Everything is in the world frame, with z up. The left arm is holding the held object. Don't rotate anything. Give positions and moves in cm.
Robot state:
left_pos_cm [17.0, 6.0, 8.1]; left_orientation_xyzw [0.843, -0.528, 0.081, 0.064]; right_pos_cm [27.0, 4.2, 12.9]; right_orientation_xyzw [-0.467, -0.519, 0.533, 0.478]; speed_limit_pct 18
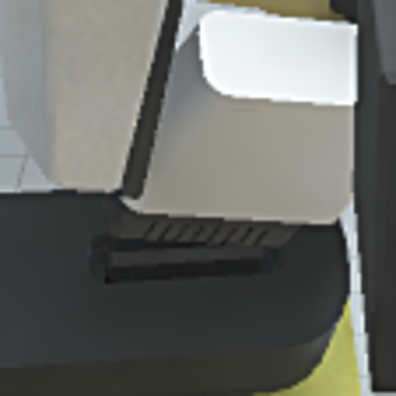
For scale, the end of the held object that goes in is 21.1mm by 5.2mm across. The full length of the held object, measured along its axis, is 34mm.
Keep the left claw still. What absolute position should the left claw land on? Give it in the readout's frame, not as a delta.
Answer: [17.0, 6.0, 8.1]
